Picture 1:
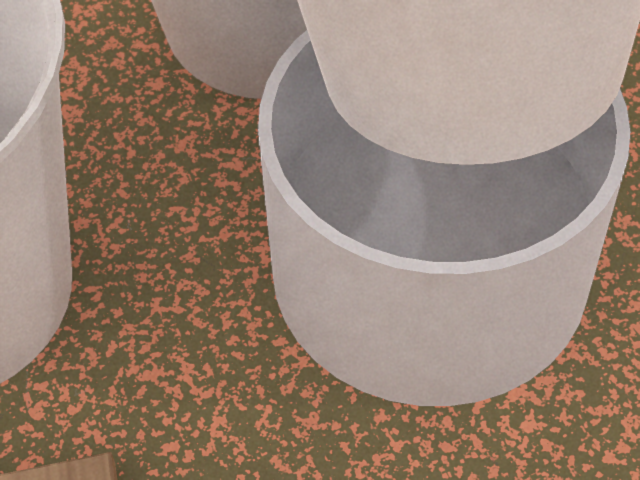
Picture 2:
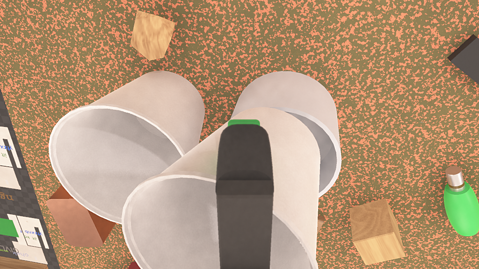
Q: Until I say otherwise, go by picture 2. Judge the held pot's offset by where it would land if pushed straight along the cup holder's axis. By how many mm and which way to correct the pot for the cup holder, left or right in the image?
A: 5.4 mm right
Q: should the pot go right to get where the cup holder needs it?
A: yes
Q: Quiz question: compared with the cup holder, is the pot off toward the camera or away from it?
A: Toward it
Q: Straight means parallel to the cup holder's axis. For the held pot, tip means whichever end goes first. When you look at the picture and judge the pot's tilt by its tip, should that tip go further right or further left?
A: The tip should go further left.
